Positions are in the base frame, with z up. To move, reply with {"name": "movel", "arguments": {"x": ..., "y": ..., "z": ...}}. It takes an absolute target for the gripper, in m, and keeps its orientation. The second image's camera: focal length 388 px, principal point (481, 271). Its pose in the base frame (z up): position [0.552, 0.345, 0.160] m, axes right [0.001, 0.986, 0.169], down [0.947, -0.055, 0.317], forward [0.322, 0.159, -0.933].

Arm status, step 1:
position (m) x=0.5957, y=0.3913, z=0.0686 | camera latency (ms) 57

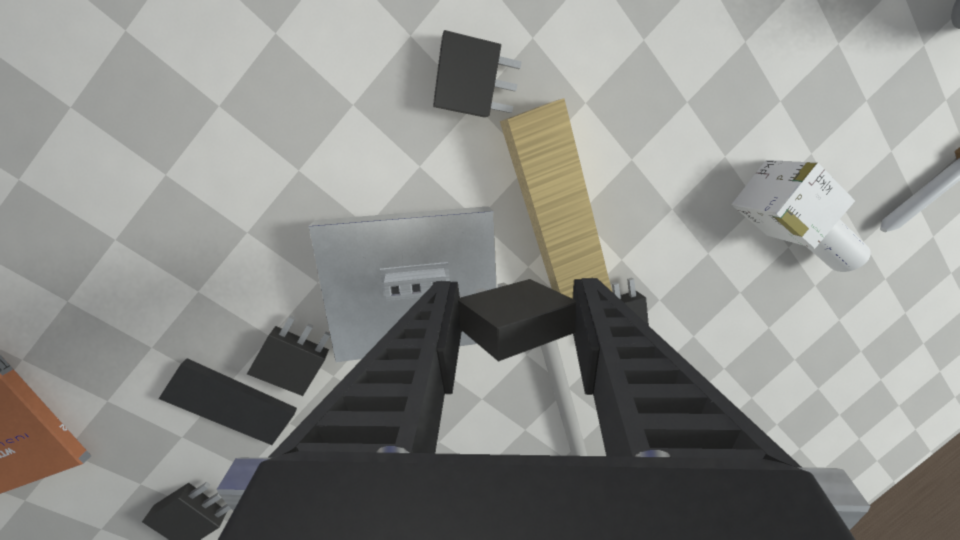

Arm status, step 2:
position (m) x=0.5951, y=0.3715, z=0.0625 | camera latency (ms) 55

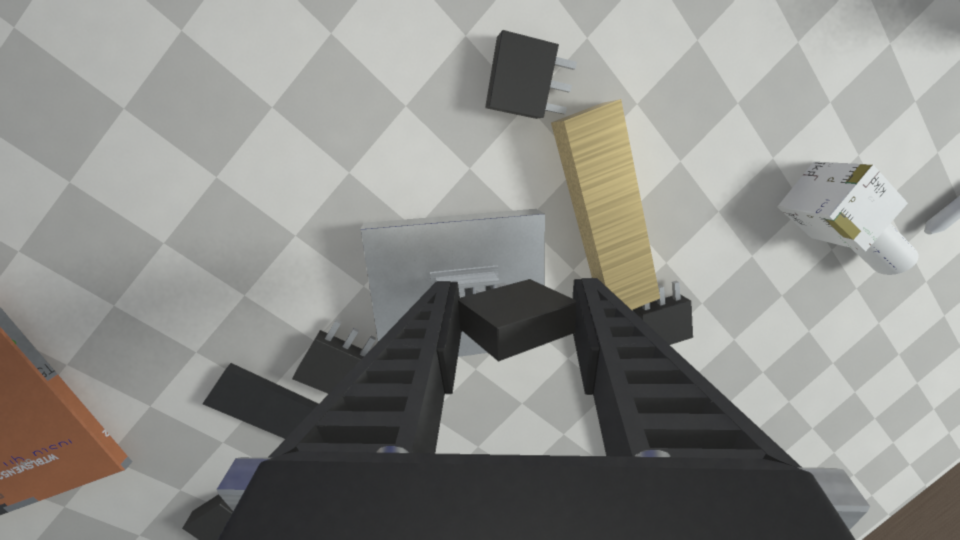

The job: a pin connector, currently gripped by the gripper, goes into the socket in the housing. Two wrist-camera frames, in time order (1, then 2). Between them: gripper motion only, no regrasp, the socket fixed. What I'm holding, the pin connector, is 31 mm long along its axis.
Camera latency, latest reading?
55 ms
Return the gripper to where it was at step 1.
{"name": "movel", "arguments": {"x": 0.5957, "y": 0.3913, "z": 0.0686}}
